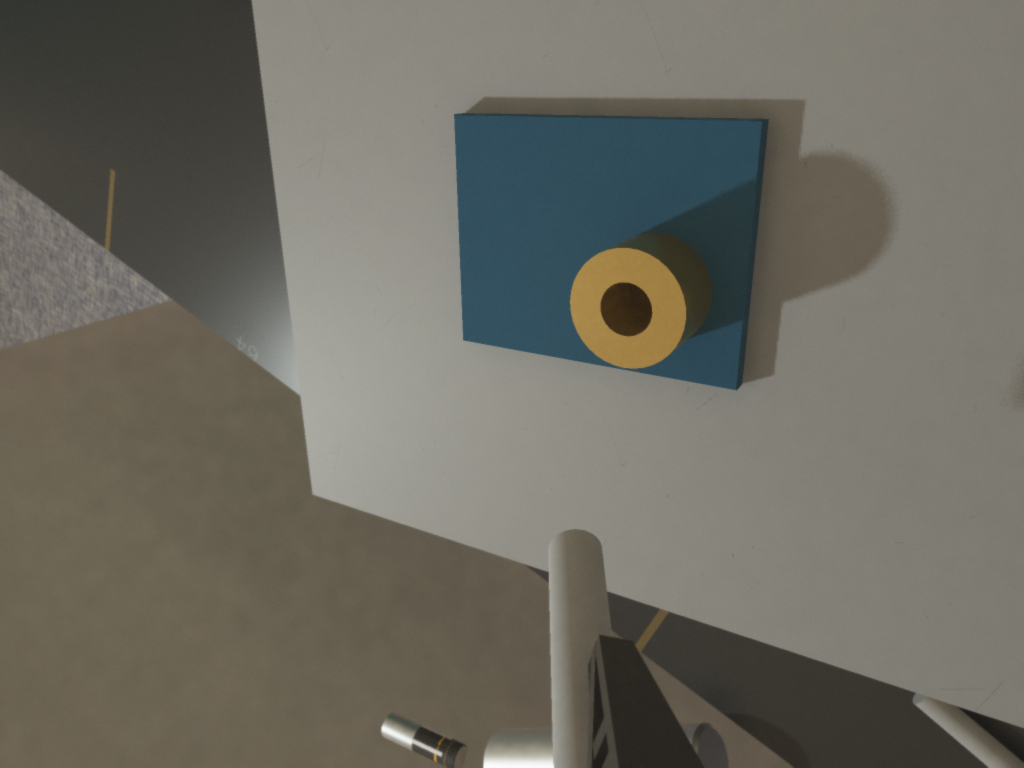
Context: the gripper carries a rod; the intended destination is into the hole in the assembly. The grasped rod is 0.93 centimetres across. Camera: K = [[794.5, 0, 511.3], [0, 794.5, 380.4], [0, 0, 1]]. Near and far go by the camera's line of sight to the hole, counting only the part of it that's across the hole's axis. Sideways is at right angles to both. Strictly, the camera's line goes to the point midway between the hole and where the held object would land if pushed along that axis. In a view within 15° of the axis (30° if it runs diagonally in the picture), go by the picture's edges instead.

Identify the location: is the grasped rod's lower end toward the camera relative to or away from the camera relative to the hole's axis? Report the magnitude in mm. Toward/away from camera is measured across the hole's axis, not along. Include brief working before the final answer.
Tip at [575, 550], hole at [625, 309]
Gap along the axis ≈ 21.3 mm
Pushed straight in, it lands at [623, 495]
Its miss has a component of 127.0 px away from the camera
Scale that way ≈ 4.6 px/mm
Offset = 127.0 / 4.6 = 27.6 mm
Answer: 27.6 mm away

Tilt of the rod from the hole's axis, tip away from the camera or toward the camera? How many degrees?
15 degrees away
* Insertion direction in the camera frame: [0.51, -0.33, 0.80]
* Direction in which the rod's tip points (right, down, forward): [0.03, -0.47, 0.88]
